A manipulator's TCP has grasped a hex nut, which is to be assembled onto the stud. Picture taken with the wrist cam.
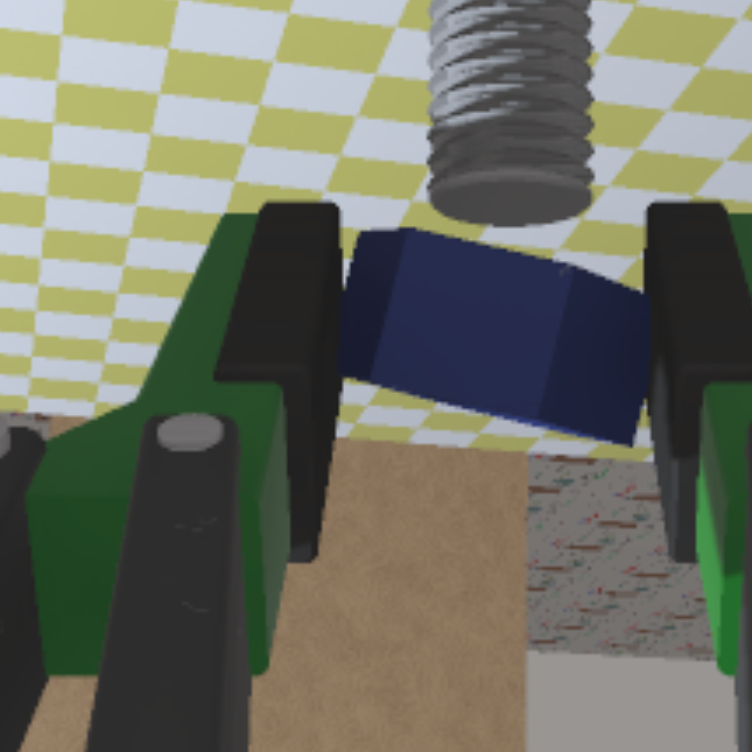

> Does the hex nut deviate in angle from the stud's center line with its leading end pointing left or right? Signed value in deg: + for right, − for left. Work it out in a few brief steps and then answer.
Leading end at (511, 265)
10 mm back along its center line: (484, 370)
If it were straight, that would be at (511, 371)
The difference has a component of 26.7 px left
At about 10.97 px/mm, that's 26.7 / 10.97 = 2.4 mm
Its back end leans asin(2.4 / 10) = 14° that way, so its leading end points right
Answer: +14
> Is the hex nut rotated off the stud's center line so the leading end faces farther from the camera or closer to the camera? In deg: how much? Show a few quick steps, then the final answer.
If it were straight, the hex nut would be seen about 74° from end-on
It's seen about 84° from end-on
Its back end leans 84 - 74 = 10° farther from the camera, so its leading end points closer to the camera
Answer: 10° closer
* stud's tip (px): (510, 204)
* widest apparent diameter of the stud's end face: 155 px
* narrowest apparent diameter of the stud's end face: 46 px
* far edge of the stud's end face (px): (510, 226)
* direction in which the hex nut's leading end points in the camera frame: [0.24, -0.96, 0.12]
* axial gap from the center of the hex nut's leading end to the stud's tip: 5.9 mm
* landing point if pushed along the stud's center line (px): (511, 204)
